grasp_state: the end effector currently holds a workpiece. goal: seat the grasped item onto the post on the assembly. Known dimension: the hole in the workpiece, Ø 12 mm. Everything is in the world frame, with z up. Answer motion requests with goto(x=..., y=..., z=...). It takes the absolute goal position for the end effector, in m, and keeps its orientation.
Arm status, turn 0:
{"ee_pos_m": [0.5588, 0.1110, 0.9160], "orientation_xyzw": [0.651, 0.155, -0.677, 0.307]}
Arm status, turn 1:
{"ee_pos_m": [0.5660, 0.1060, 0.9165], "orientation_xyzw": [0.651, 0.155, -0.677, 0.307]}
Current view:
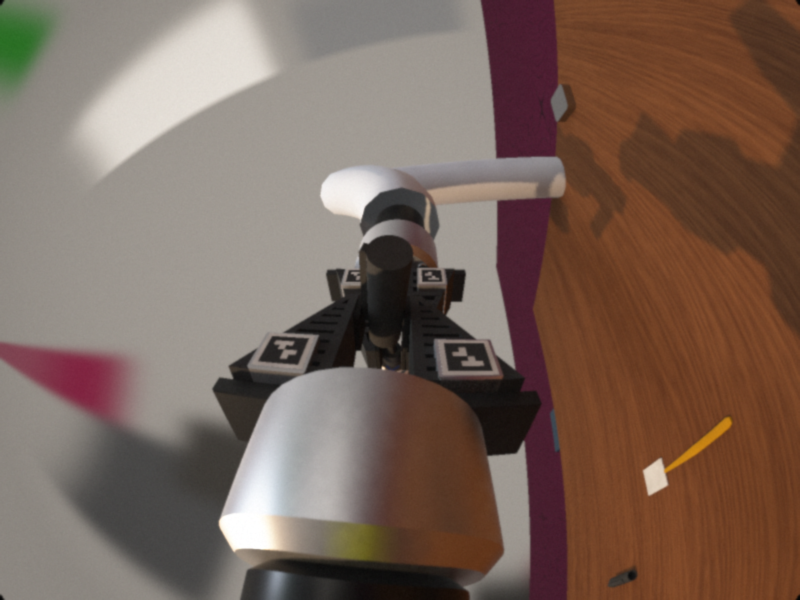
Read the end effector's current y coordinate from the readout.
0.1060 m
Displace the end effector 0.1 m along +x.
goto(x=0.6660, y=0.1060, z=0.9165)
